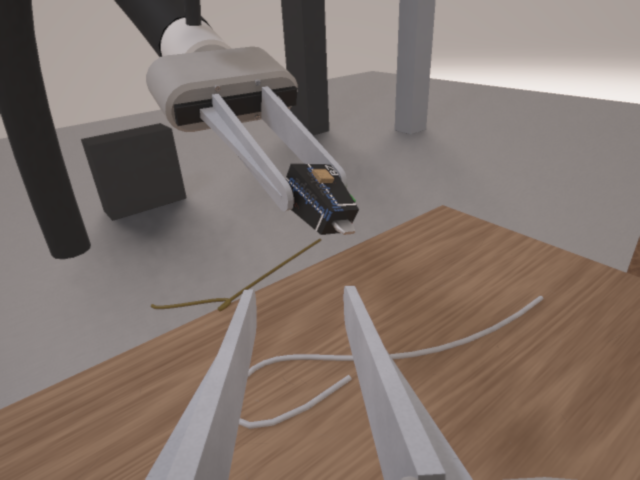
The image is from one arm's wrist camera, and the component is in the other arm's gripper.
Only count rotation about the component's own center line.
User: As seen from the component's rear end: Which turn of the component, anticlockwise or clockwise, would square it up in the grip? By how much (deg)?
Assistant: Clockwise, 15.7 deg
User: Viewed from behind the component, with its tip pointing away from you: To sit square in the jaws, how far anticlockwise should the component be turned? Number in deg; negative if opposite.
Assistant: -15.7
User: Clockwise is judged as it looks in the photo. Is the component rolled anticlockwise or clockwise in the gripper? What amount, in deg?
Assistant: Clockwise, 15.7 deg
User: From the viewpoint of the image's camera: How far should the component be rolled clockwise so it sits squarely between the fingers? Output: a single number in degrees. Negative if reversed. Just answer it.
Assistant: -15.7
